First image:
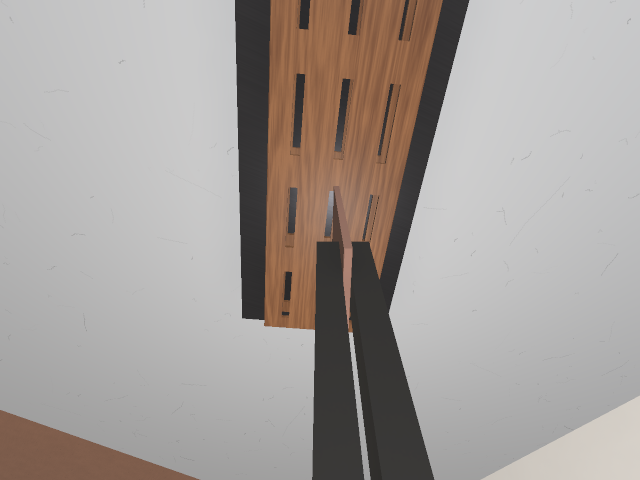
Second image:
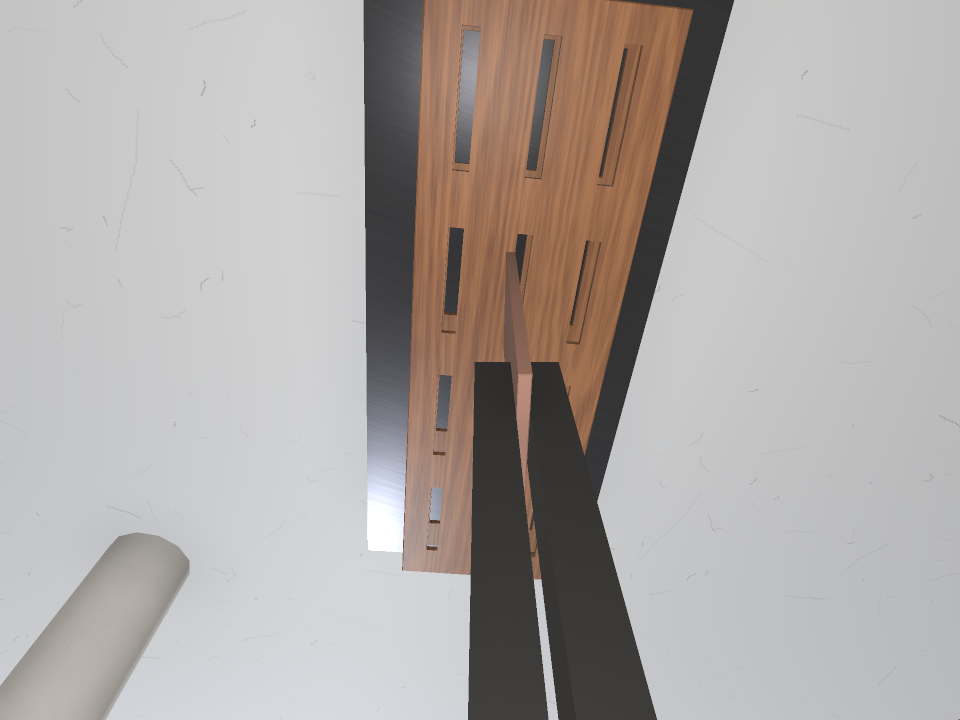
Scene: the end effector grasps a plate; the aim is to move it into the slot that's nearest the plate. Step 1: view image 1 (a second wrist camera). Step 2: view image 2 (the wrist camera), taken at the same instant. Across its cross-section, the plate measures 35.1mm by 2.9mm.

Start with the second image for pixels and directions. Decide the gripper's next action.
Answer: Tilt the plate's rear end 2.5° closer to the camera, pivoting on its tip. Twist it 5.5° clockwise, as seen from its rear end. Move the plate 3.5 mm right and 3.6 mm closer to the camera. Then slide it straight in.
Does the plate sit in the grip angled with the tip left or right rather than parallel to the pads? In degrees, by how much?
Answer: 0.5° right
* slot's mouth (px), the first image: (330, 222)
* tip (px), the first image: (335, 216)
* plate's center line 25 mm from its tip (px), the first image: (338, 235)
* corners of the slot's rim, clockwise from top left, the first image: (329, 190), (338, 191), (331, 251), (322, 250)
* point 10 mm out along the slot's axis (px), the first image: (330, 230)
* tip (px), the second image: (509, 301)
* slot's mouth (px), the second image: (517, 289)
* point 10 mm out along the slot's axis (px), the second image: (519, 300)
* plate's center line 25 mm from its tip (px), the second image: (512, 337)
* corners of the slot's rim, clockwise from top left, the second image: (517, 233), (533, 235), (517, 339), (503, 338)
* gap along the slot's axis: 1.0 mm
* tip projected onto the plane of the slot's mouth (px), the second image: (508, 300)
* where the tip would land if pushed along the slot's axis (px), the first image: (335, 215)
